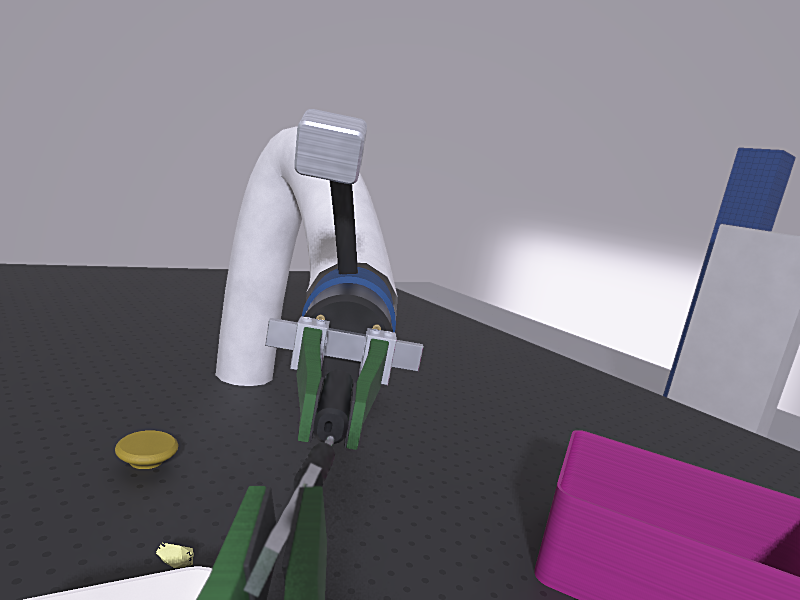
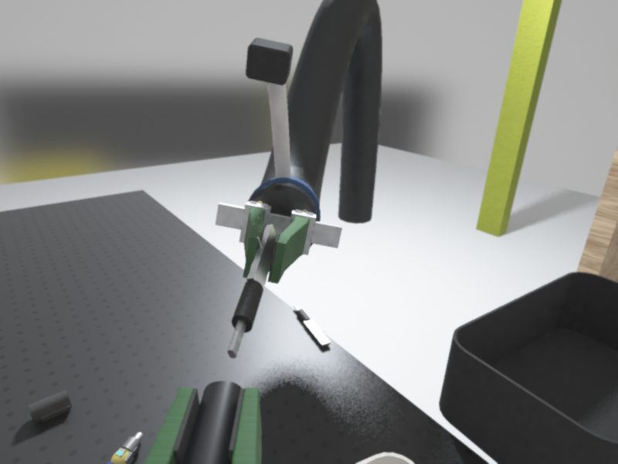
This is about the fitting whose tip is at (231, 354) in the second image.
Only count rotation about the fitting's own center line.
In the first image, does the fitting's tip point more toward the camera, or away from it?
away
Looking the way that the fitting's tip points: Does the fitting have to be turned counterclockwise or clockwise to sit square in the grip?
counterclockwise
